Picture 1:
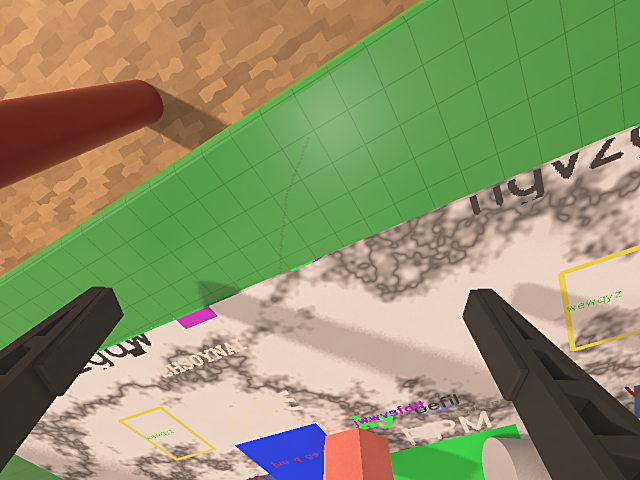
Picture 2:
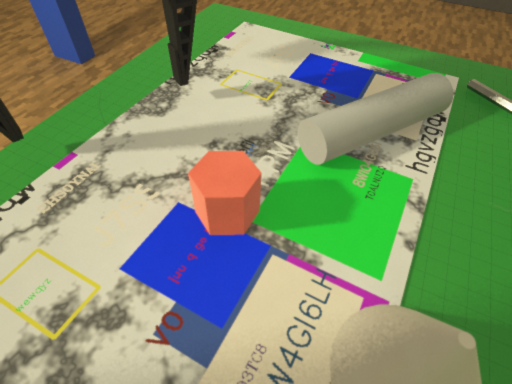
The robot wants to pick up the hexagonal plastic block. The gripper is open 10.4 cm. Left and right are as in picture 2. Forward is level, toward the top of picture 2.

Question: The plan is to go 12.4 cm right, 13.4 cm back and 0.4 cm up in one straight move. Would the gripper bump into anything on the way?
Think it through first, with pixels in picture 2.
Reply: Path of the gripper's tip: (106, 106) to (312, 298)
Height above the table: 1.4 cm to 1.8 cm
Nothing is in the way.
Answer: No.
